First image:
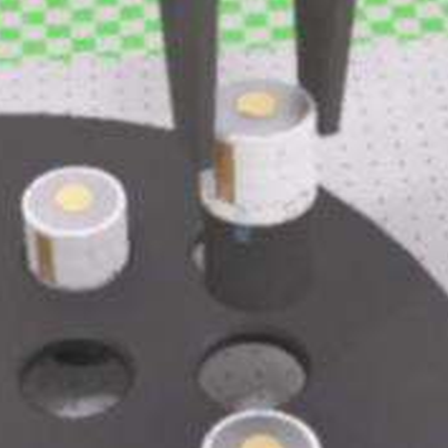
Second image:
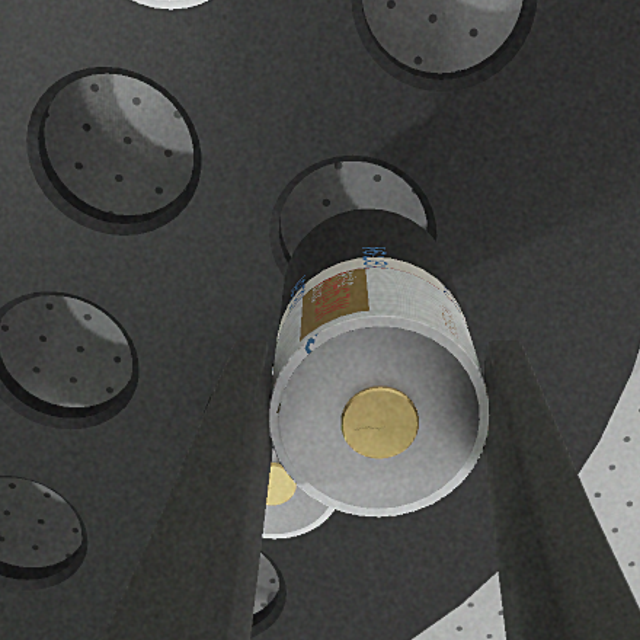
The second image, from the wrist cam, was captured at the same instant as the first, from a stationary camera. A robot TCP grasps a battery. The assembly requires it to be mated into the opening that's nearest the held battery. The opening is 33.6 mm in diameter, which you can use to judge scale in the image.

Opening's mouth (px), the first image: (251, 366)
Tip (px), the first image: (259, 280)
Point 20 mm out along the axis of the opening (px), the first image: (251, 321)
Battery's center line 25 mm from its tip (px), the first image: (258, 211)
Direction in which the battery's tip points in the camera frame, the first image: [0.05, 0.83, 0.55]
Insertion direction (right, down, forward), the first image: [0.05, 0.76, 0.65]
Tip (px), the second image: (367, 290)
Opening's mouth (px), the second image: (353, 236)
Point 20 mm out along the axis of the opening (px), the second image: (351, 273)
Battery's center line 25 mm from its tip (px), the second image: (371, 334)
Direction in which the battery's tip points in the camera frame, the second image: [-0.04, -0.40, 0.92]
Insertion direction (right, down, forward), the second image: [0.00, -0.50, 0.86]
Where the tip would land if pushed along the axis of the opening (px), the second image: (369, 225)
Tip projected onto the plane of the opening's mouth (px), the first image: (259, 358)
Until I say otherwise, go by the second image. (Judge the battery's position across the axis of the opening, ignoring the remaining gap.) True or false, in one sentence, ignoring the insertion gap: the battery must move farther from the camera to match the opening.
True, it must move farther from the camera.
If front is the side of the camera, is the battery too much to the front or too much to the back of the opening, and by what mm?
Too much to the front, 2.7 mm.
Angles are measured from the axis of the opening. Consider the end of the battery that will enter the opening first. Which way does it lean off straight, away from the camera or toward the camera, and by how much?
Away from the camera, 7°
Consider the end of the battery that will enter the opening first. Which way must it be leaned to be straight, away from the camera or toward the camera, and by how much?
Toward the camera, 7°
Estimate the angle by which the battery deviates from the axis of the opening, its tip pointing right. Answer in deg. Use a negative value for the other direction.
-2
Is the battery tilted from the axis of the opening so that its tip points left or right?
Left
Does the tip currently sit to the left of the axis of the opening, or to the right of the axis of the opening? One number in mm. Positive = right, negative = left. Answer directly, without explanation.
3.5
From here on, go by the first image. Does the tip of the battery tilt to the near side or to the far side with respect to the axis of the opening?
Near side
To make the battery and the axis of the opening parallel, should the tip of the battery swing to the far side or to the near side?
Far side
